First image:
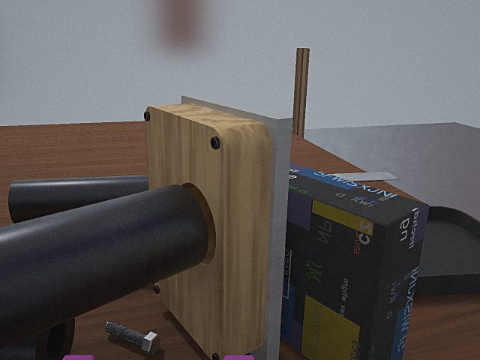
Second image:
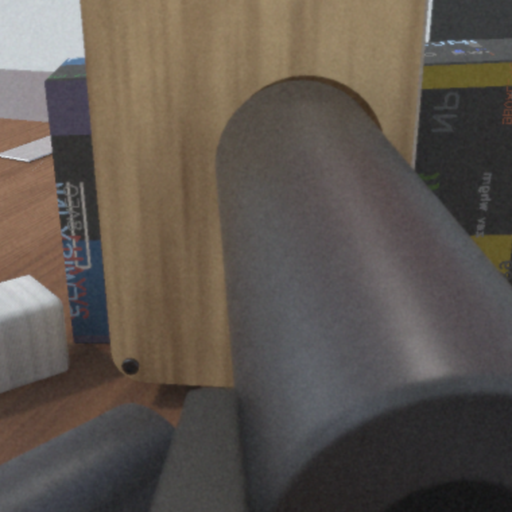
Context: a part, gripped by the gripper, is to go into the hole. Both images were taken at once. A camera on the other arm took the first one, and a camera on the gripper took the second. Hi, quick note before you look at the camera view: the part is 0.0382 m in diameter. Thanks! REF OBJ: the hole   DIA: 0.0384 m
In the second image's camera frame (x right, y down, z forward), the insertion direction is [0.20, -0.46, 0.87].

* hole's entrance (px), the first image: [194, 223]
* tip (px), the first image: [181, 225]
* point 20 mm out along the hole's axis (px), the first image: [153, 234]
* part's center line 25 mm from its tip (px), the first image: [131, 242]
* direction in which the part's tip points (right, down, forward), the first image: [0.72, -0.20, 0.66]
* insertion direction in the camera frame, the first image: [0.82, -0.17, 0.54]
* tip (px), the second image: [296, 163]
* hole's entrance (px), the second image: [303, 156]
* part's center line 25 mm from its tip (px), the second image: [309, 195]
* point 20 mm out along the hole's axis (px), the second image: [298, 182]
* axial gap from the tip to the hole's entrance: 5.8 mm
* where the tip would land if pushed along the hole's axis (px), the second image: [297, 156]
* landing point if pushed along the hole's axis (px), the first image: [192, 222]
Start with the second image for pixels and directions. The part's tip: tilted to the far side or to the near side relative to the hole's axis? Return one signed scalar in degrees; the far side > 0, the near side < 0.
+2
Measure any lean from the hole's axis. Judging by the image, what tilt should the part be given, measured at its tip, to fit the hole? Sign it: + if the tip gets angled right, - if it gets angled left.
9°
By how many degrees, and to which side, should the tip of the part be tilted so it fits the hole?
9° to the right
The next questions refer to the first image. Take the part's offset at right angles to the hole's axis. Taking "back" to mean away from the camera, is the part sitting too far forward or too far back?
too far back
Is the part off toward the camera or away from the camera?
away from the camera
